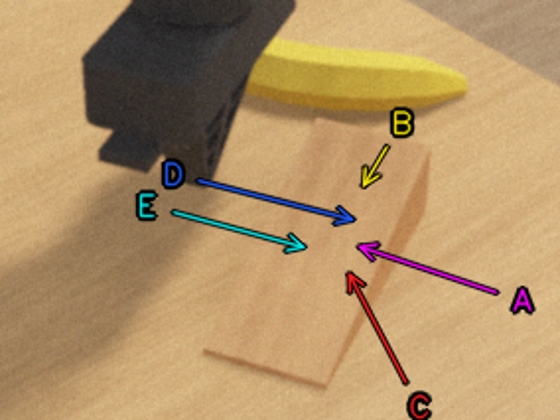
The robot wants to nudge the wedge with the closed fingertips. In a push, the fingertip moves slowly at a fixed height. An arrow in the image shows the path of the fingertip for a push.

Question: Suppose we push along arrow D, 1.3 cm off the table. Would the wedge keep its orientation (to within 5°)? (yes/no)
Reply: no
